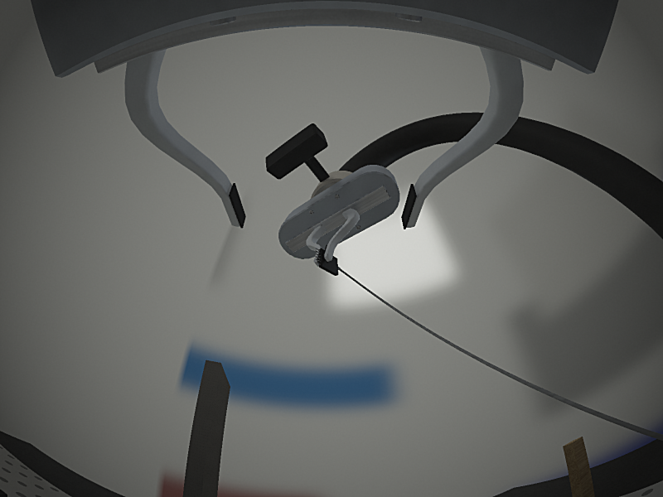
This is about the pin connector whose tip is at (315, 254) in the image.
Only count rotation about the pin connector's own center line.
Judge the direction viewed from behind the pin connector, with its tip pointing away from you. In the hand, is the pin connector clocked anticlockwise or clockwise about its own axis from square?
anticlockwise

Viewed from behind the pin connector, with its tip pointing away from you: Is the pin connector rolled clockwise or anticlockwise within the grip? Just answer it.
anticlockwise
